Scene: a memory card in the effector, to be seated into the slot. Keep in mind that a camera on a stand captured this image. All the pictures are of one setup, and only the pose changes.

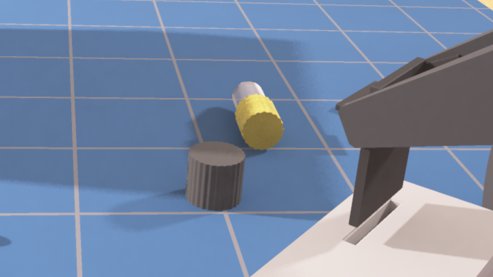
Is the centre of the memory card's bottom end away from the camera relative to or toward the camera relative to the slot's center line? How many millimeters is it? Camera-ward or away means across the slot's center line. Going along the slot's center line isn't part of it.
0 mm

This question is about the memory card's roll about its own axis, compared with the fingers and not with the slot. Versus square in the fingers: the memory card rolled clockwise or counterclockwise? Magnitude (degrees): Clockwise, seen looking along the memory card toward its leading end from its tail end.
0°
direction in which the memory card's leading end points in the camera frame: [-0.06, 0.91, 0.40]

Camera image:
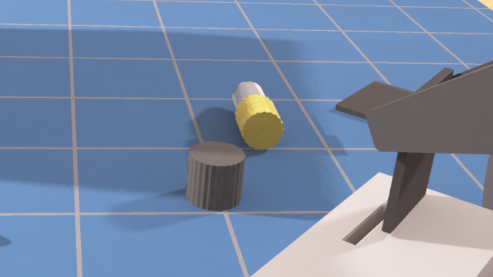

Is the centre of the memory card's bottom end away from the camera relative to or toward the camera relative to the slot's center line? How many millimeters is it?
away, 5 mm

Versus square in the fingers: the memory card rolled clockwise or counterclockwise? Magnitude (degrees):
counterclockwise, 12°
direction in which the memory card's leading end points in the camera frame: [-0.09, 0.92, 0.39]
